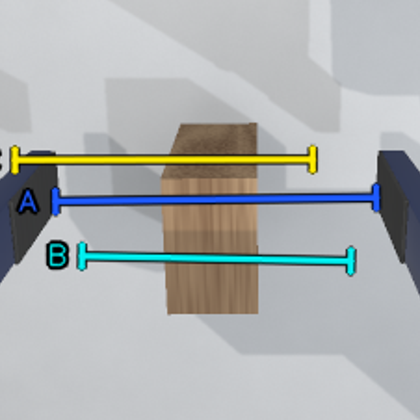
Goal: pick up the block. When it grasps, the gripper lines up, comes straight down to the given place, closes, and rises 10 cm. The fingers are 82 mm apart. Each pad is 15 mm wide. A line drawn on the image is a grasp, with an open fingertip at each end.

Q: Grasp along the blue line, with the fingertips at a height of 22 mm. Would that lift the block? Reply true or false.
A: true
